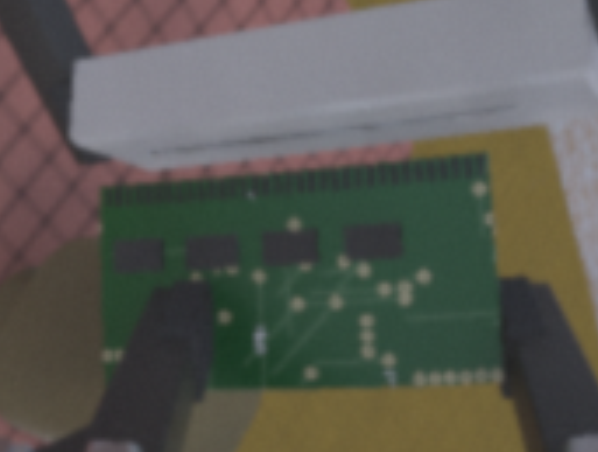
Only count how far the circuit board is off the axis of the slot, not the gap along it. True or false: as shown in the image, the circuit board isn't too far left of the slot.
False

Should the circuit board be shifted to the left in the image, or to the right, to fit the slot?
It should be shifted to the right.

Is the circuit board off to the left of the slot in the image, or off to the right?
It's off to the left.

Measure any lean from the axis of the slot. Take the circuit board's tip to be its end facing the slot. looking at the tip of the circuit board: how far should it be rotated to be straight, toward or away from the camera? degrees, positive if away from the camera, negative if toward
+4°

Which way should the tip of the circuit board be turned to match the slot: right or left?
Right

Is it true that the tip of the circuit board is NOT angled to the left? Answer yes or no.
no

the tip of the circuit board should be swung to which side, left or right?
right
